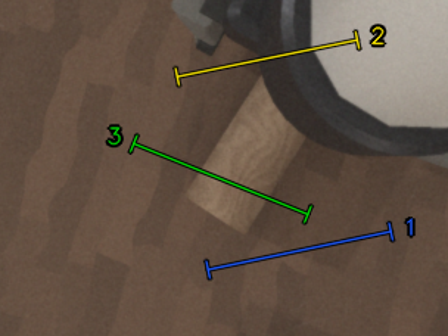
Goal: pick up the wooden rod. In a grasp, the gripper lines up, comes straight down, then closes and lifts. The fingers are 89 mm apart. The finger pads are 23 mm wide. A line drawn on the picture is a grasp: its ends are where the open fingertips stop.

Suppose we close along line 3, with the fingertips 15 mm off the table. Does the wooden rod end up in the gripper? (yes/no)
yes
